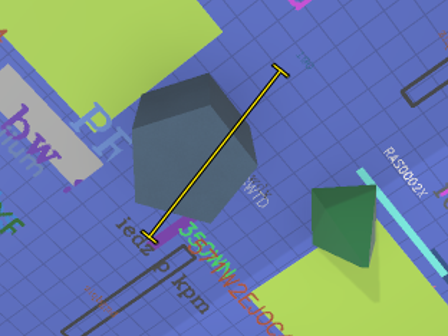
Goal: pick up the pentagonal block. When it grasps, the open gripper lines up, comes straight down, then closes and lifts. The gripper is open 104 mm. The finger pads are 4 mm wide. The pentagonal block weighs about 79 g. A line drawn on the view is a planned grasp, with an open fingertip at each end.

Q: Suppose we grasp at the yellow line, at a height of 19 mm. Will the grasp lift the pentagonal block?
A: Yes.
